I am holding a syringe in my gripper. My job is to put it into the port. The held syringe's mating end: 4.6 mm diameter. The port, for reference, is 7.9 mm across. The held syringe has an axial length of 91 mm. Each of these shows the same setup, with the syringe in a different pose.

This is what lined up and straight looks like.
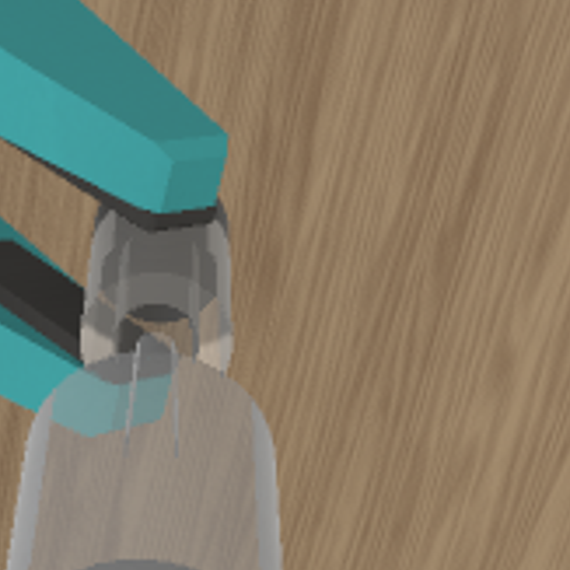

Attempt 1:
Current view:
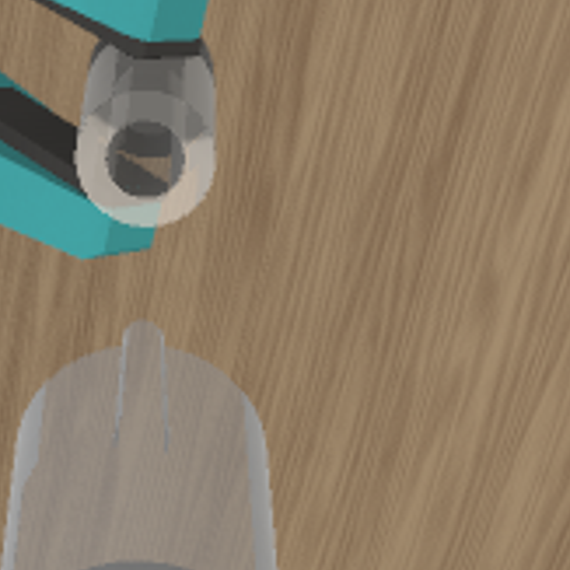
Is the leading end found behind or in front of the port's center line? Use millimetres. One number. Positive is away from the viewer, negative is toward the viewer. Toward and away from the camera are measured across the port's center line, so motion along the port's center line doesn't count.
7.0

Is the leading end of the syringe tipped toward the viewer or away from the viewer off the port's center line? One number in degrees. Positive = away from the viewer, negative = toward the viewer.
-1
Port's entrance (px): (145, 159)
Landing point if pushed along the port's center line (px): (150, 228)
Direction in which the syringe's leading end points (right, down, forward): [-0.02, -0.59, 0.80]

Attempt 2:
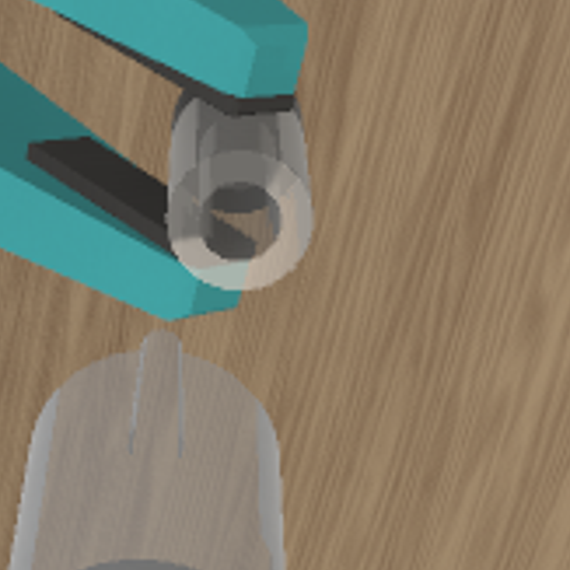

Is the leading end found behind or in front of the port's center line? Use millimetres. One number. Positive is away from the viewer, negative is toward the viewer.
6.2

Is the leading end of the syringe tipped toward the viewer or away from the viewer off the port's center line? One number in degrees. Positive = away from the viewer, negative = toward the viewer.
0
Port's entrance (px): (239, 222)
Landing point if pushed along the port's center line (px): (165, 282)
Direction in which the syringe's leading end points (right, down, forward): [0.01, -0.58, 0.82]

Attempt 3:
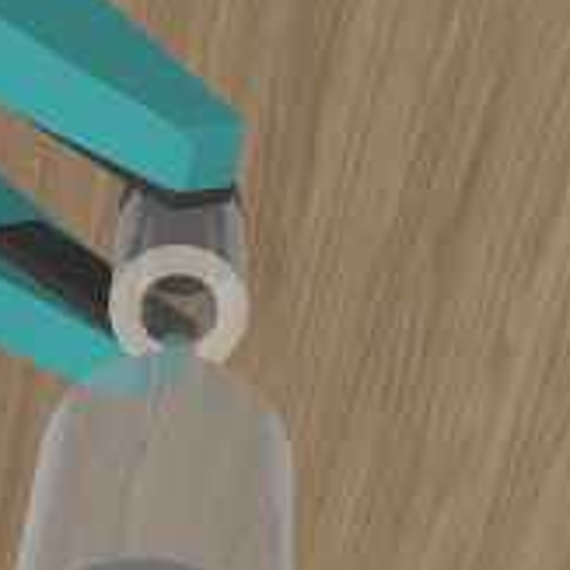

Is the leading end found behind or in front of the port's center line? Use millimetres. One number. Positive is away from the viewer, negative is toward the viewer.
-4.2

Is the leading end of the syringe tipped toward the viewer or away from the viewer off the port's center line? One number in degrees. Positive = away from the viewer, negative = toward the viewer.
0
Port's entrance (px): (178, 311)
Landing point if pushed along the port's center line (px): (180, 271)
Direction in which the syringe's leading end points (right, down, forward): [0.03, -0.57, 0.82]

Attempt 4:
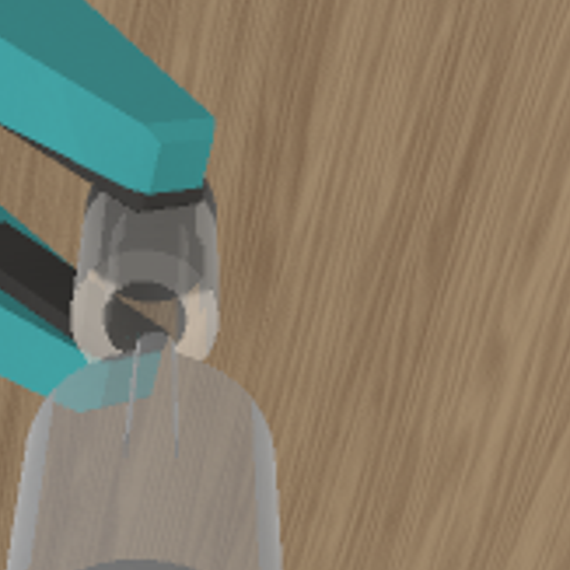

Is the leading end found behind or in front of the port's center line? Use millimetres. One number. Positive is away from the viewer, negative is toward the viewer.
-0.6

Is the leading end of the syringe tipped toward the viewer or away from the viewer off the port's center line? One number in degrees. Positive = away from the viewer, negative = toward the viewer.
0
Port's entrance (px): (144, 320)
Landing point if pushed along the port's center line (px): (157, 314)
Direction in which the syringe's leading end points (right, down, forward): [0.00, -0.57, 0.82]

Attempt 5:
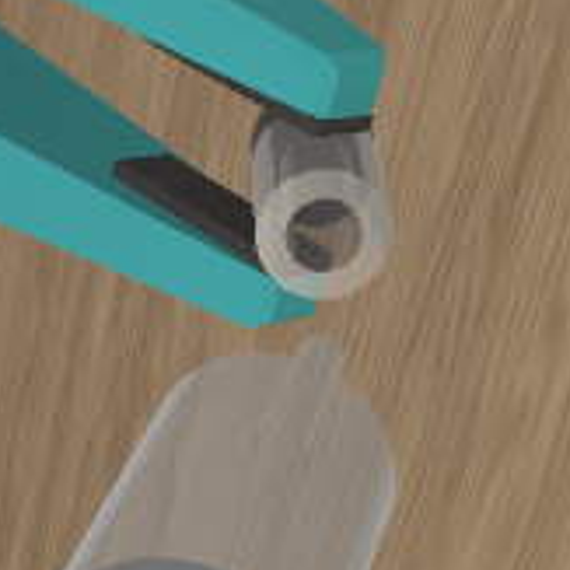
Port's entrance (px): (324, 235)
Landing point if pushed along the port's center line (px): (309, 236)
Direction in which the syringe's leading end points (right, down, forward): [0.24, -0.56, 0.79]

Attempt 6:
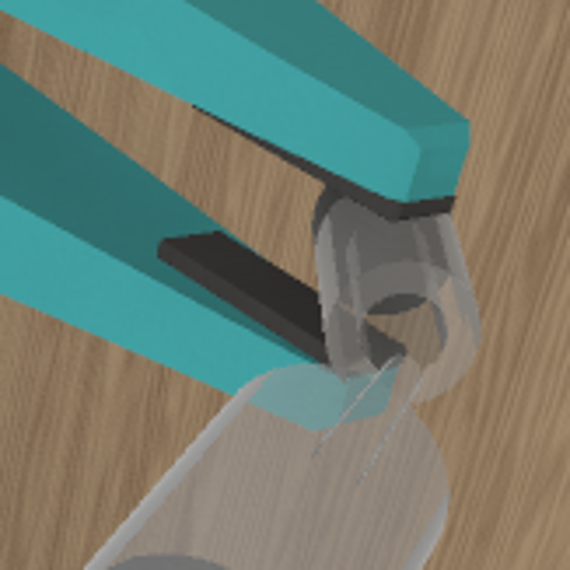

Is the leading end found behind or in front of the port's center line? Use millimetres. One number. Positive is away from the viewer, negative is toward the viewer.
2.8

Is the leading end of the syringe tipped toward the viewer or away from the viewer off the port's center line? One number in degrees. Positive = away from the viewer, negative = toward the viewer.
6
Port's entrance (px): (403, 334)
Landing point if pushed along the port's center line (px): (400, 364)
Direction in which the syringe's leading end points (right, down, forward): [0.36, -0.52, 0.77]

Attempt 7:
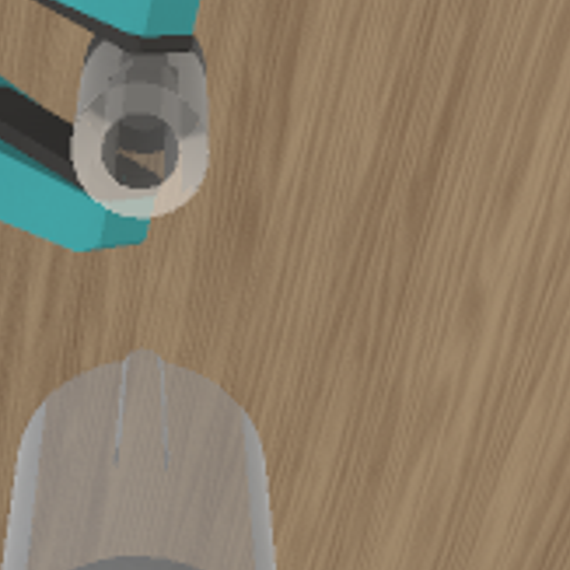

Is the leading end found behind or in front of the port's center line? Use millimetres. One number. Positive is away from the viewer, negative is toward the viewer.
9.9

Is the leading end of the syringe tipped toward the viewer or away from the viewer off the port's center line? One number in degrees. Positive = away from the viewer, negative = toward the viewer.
1
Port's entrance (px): (140, 151)
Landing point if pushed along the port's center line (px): (148, 245)
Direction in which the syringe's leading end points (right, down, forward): [-0.02, -0.55, 0.84]
